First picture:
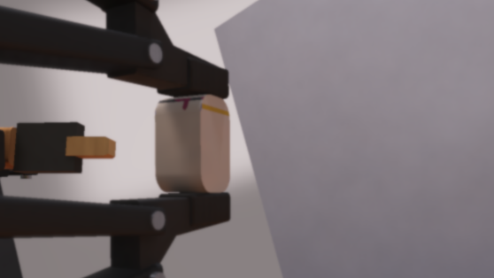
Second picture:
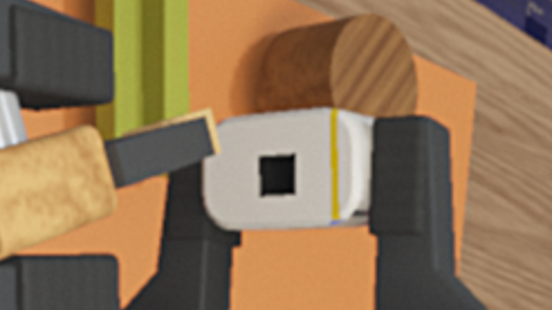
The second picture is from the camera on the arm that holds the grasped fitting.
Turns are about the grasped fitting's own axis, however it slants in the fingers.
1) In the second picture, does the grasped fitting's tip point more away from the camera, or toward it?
Away
